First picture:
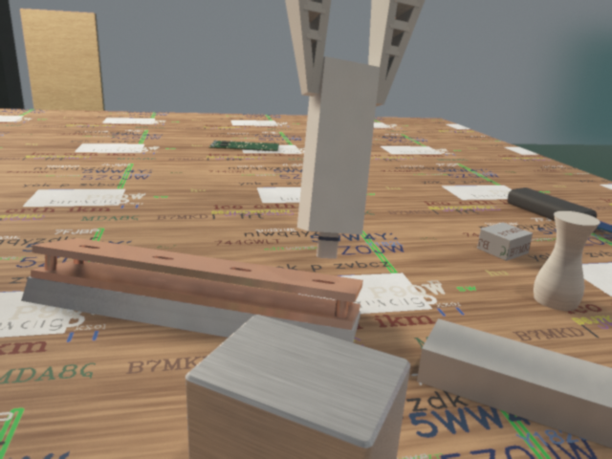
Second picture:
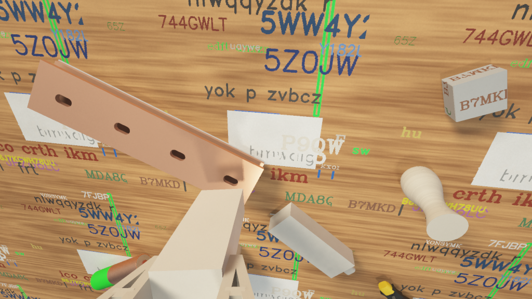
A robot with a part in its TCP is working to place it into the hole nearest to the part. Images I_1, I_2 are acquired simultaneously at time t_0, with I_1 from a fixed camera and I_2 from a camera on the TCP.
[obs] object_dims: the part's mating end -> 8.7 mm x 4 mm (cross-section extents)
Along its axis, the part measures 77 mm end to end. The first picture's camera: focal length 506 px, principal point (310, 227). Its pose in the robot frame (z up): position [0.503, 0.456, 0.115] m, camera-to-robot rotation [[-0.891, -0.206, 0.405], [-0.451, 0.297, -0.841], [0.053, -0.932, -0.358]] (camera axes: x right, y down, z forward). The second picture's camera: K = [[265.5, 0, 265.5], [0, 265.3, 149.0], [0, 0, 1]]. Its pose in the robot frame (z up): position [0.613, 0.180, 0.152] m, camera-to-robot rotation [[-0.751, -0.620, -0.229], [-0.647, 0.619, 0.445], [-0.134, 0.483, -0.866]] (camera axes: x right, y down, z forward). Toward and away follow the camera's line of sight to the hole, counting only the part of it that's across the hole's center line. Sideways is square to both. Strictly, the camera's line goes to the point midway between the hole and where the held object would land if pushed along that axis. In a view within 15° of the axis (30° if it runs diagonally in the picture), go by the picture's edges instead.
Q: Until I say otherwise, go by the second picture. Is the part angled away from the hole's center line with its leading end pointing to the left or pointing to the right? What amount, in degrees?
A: 1 degree right

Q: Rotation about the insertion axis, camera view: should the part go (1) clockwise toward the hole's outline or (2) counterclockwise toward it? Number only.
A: 1

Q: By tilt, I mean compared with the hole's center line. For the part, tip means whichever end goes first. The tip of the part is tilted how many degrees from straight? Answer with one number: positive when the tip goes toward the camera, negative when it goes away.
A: -2°

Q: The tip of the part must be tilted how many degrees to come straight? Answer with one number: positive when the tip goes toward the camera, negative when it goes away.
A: +2°

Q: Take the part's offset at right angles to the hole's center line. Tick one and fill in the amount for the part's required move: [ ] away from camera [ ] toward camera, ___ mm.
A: Toward camera, 4 mm
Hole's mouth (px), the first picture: (323, 281)
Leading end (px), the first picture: (326, 257)
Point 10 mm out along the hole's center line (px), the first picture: (326, 258)
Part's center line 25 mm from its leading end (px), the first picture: (332, 196)
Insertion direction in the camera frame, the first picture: [-0.11, 0.99, 0.10]
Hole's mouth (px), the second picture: (230, 180)
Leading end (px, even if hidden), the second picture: (226, 193)
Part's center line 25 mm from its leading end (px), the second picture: (218, 212)
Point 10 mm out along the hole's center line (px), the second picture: (228, 187)
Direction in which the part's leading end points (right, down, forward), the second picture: [0.02, -0.23, 0.97]
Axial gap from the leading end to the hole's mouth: 11 mm
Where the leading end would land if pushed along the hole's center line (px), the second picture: (229, 186)
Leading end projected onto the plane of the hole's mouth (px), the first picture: (323, 283)

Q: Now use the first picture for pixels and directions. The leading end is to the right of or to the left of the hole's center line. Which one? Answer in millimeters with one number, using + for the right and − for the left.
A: 0
